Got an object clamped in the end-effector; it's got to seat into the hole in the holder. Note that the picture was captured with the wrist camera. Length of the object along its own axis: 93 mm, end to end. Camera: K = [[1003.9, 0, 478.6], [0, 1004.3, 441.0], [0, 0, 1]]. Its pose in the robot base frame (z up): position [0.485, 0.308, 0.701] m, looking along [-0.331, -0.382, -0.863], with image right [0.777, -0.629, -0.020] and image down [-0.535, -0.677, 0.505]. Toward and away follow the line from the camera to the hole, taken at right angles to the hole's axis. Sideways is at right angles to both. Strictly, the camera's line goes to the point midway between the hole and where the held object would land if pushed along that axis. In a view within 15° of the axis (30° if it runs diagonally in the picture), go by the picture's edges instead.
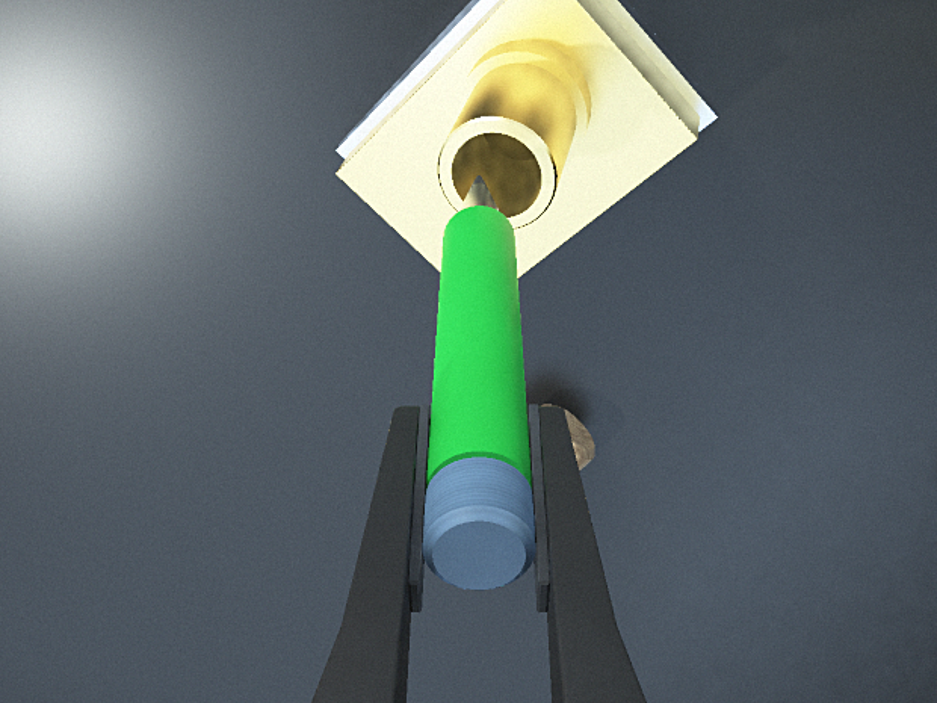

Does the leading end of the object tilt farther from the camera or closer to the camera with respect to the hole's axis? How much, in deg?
Farther, 9°
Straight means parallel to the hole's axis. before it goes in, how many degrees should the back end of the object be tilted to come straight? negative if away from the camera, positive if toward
-9°
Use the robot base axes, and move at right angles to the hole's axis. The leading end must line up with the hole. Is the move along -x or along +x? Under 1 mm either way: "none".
+x
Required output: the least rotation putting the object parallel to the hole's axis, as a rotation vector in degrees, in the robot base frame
[-4, -12, -1]
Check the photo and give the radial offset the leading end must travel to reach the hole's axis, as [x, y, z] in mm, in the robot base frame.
[1.9, -1.8, 0.5]
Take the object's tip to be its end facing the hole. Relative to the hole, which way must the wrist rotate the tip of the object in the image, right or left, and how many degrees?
Right, 9 degrees
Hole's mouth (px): (496, 176)
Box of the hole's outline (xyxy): [451, 132, 541, 218]
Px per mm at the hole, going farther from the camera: 5.3
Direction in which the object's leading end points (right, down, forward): [0.00, -0.59, 0.81]
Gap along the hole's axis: 1.4 mm
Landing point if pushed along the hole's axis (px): (480, 174)
